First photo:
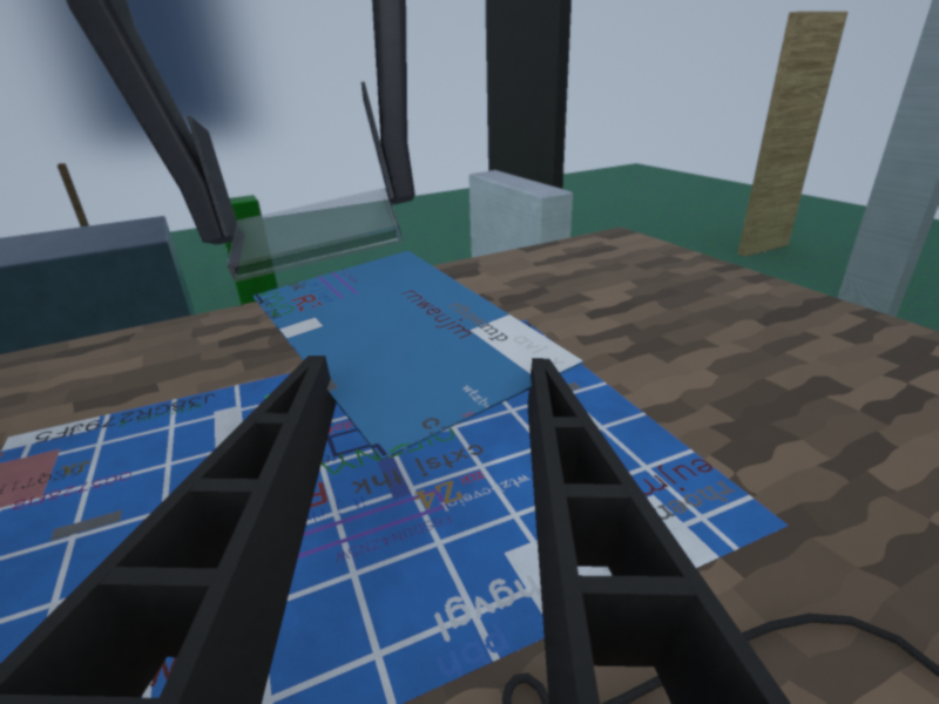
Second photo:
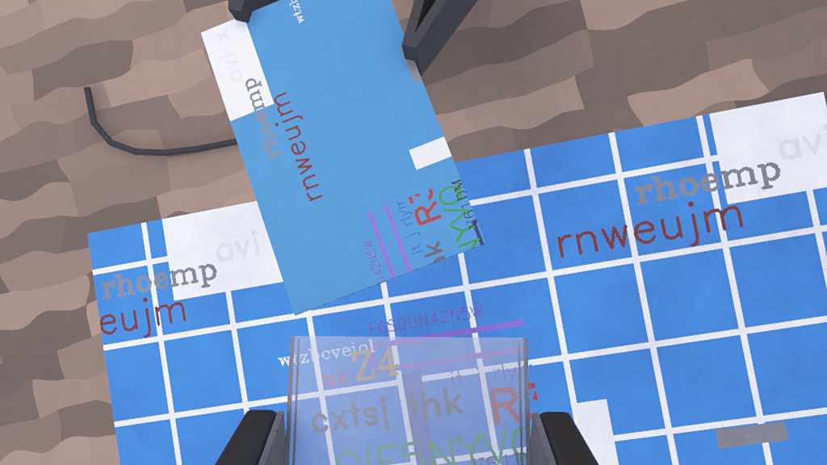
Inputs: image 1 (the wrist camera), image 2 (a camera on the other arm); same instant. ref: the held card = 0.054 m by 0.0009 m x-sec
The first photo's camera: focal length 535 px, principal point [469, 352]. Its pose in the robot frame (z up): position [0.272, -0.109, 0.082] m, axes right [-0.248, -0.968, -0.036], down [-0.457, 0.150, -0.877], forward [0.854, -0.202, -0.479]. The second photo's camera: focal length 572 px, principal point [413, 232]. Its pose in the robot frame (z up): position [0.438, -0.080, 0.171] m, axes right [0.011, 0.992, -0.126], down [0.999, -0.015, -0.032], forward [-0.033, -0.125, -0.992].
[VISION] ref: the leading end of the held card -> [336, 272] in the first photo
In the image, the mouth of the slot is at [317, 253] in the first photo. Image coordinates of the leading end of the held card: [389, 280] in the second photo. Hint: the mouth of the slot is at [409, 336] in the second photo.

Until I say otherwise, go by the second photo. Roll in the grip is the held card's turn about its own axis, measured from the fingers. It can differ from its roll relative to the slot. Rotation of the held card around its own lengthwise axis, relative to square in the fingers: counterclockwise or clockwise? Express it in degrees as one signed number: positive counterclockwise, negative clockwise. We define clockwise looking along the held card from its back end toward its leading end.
2
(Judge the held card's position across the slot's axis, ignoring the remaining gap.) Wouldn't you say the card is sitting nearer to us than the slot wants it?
No
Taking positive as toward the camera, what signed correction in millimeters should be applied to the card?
+1 mm
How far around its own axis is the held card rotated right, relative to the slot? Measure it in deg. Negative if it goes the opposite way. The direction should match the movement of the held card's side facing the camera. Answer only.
-7
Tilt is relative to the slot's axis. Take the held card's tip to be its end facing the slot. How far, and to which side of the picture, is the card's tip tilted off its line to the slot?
21° to the right
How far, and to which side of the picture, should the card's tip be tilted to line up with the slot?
21° to the left
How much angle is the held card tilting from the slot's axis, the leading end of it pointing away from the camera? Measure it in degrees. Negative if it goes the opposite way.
1
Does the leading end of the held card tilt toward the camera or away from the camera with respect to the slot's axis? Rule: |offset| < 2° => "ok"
ok
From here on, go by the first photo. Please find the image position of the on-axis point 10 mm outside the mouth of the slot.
[318, 266]
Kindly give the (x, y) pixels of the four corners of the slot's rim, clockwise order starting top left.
[233, 268], [395, 230], [397, 238], [237, 276]
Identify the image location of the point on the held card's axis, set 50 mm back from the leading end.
[411, 336]
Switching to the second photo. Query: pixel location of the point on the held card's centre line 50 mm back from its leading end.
[328, 110]
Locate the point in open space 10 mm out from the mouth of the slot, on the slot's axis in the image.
[409, 297]
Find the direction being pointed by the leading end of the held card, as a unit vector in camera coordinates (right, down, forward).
[0.34, 0.93, -0.15]
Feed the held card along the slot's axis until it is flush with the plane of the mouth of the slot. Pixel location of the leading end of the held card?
[388, 336]
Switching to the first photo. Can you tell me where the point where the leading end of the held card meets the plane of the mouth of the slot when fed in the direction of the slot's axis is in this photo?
[333, 253]
